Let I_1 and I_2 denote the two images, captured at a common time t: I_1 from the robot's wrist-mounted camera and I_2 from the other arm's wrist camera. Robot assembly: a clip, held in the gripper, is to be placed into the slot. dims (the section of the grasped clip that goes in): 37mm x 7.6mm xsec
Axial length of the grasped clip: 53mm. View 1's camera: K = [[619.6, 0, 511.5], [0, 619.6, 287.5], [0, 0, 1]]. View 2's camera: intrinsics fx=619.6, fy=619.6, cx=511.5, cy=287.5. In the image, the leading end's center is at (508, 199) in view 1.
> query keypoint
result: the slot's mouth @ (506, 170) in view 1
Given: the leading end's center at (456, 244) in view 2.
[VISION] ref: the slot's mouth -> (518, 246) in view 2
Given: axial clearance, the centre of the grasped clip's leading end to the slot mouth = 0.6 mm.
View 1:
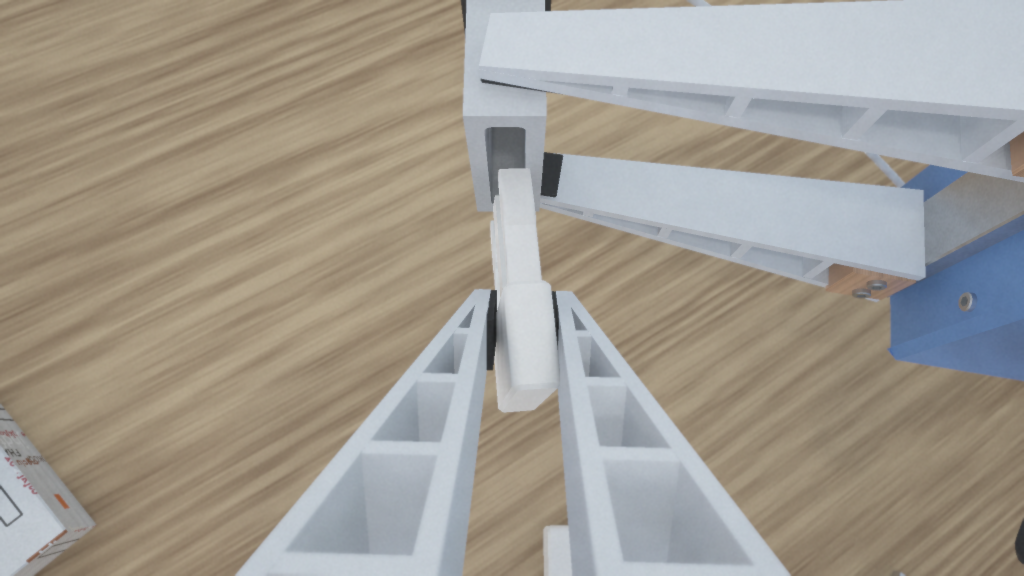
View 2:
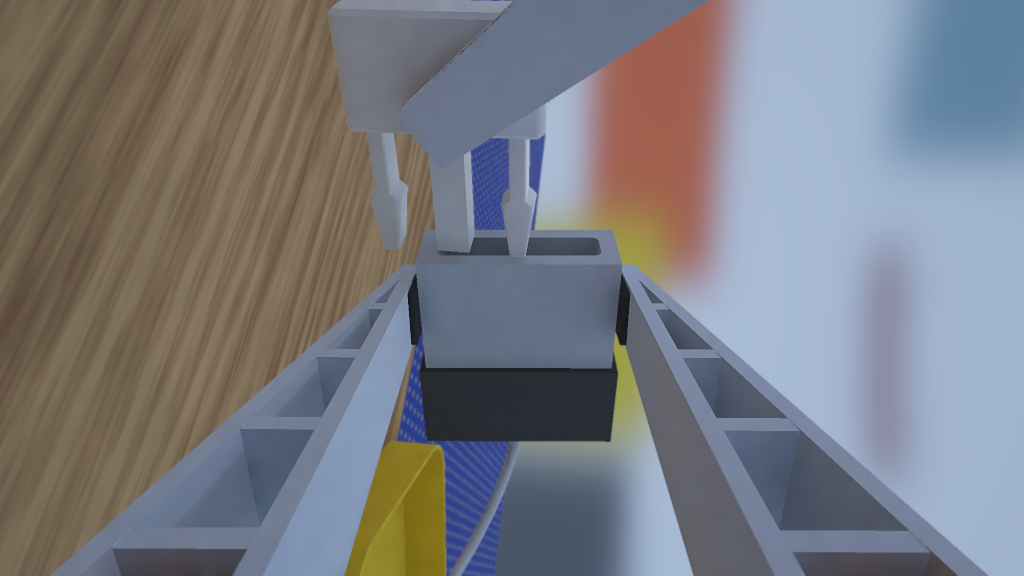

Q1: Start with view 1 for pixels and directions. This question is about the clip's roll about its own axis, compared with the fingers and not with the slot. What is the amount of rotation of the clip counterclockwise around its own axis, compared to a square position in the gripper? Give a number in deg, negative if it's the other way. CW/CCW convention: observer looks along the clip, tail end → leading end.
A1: -6
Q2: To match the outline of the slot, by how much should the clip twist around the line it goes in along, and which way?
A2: Anticlockwise, 6°.
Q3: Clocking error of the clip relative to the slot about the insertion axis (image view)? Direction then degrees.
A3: CW 6 deg
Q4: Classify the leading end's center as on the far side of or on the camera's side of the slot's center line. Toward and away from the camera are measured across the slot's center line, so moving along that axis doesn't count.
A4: far side
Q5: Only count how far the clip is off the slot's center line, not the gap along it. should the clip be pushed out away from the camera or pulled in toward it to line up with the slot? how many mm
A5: pulled in toward the camera, 14.6 mm
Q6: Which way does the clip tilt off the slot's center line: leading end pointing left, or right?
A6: left
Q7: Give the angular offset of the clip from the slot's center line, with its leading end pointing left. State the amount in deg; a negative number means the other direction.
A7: 5
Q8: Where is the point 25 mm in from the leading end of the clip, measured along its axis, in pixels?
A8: (516, 290)
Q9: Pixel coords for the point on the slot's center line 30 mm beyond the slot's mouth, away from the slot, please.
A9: (505, 290)
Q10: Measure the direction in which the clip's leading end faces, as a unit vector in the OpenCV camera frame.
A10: [-0.08, -0.95, 0.30]
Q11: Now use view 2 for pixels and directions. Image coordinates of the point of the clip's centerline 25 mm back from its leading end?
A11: (449, 145)
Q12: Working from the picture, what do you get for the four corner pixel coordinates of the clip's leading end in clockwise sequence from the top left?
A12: (392, 231), (528, 239), (525, 257), (383, 248)
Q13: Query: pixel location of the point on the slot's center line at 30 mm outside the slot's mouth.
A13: (518, 120)
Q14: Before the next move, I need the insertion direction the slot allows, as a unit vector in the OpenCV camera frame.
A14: [0.01, 0.84, 0.53]
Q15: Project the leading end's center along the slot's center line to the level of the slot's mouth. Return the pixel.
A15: (456, 246)
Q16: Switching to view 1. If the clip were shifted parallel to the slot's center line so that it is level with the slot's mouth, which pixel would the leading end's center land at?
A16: (508, 197)
